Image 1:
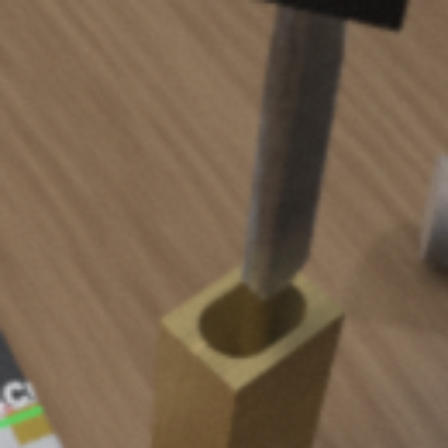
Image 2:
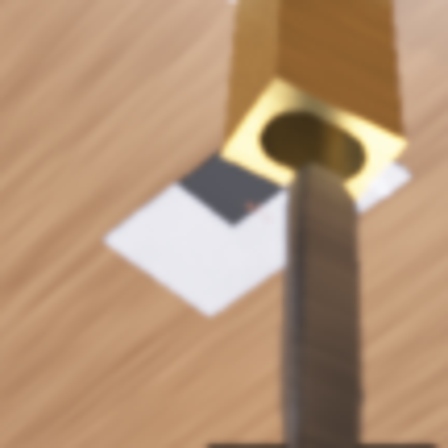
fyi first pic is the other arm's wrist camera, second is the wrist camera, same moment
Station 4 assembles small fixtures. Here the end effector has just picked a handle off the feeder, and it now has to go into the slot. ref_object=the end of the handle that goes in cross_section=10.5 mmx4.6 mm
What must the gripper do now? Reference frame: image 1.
It's lined up and straight, so guide it straight in.
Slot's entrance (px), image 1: (253, 315)
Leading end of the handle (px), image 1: (272, 284)
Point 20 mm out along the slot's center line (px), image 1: (267, 215)
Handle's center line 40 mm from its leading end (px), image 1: (307, 46)
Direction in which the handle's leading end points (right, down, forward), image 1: [0.03, 0.55, 0.84]
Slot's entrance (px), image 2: (313, 148)
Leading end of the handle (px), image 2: (321, 176)
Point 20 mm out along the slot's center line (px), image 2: (313, 243)
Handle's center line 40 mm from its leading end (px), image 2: (321, 404)
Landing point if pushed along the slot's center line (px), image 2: (321, 137)
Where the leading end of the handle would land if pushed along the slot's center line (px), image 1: (265, 325)
